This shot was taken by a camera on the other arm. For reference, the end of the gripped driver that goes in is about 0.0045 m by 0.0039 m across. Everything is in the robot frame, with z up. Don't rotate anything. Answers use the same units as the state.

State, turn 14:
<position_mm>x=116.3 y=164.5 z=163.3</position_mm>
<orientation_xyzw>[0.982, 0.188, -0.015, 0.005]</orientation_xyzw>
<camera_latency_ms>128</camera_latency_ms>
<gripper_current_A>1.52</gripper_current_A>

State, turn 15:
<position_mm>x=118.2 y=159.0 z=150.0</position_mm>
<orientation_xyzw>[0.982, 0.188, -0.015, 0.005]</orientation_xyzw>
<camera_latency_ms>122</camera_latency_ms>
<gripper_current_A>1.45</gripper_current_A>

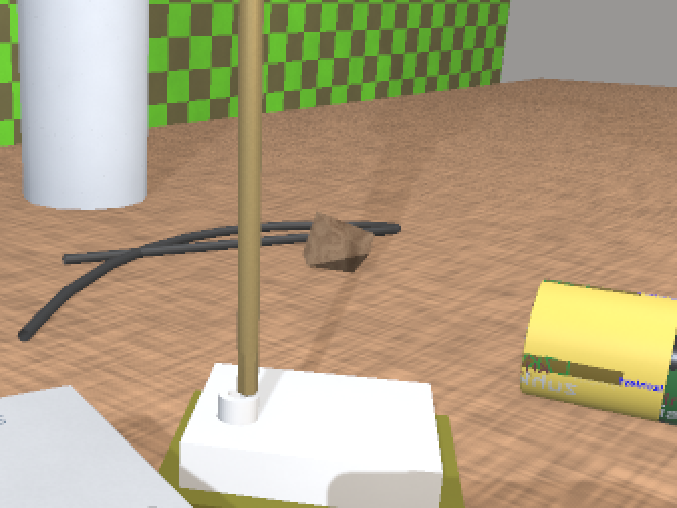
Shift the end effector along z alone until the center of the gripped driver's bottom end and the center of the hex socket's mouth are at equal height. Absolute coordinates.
x=118.2 y=159.0 z=148.7

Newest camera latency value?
122 ms
